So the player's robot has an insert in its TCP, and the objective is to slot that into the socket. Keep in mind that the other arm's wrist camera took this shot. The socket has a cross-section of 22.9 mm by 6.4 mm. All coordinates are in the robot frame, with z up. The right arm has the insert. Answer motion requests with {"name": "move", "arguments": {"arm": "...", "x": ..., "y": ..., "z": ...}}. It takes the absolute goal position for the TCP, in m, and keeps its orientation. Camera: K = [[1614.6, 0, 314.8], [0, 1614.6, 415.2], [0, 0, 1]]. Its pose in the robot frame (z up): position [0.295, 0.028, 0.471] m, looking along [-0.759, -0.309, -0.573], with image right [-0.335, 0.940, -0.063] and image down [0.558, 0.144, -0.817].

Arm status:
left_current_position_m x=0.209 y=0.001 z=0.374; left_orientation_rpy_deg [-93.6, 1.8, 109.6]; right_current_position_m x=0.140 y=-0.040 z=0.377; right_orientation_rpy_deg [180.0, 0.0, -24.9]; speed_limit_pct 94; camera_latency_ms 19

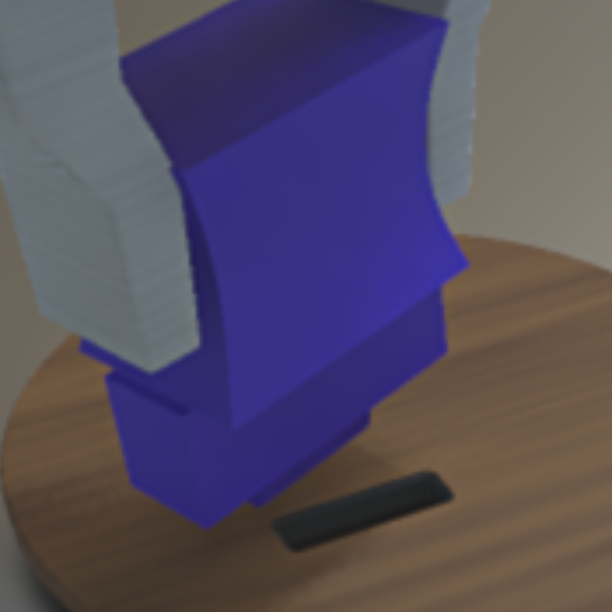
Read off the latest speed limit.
94%
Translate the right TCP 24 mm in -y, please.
{"name": "move", "arguments": {"arm": "right", "x": 0.140, "y": -0.064, "z": 0.377}}
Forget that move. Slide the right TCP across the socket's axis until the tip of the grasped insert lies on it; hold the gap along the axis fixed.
{"name": "move", "arguments": {"arm": "right", "x": 0.140, "y": -0.032, "z": 0.377}}
